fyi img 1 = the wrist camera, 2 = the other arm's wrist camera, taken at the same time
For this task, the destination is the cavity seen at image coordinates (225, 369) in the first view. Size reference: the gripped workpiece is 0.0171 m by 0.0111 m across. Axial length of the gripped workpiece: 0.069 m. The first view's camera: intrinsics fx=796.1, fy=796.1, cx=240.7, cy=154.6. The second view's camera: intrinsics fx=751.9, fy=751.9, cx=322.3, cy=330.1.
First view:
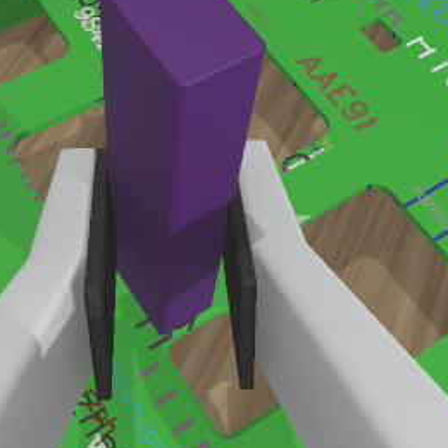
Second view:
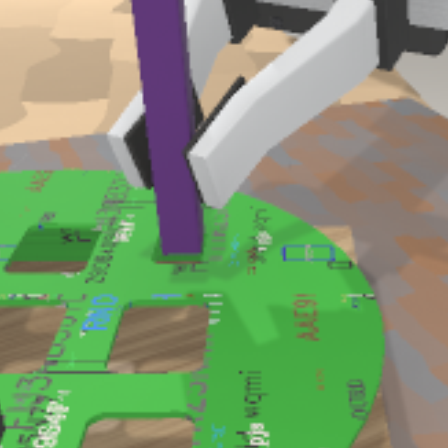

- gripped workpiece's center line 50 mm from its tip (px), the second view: (165, 64)
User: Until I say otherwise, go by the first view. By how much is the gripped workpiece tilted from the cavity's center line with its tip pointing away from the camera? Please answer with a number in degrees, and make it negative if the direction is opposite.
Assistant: 1
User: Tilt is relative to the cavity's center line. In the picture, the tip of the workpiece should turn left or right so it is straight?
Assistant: right
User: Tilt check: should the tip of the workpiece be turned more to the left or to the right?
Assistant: right
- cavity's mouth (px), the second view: (180, 247)
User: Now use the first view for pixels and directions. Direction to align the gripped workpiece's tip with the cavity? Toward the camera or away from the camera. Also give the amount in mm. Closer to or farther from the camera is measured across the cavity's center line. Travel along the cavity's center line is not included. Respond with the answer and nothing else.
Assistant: toward, 11.4 mm
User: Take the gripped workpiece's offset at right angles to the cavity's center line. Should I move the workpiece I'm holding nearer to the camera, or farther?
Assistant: I should move it nearer.
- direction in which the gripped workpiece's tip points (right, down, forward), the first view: [-0.11, 0.55, 0.83]
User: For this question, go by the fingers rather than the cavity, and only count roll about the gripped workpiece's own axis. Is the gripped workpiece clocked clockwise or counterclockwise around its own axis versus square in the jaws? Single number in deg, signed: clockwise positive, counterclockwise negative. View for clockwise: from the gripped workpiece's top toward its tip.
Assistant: -30
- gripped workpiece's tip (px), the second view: (183, 241)
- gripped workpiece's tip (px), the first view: (161, 283)
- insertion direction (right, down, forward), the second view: [-0.03, 0.83, 0.55]
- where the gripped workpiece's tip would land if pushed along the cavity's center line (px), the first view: (162, 306)
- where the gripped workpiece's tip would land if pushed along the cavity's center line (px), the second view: (186, 273)
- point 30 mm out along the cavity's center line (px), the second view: (173, 156)
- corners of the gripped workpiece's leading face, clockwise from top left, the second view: (167, 230), (204, 229), (201, 254), (161, 255)
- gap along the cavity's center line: 10.4 mm
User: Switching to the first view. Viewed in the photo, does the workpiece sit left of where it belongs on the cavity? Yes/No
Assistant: Yes
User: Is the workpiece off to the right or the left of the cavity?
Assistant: It's off to the left.
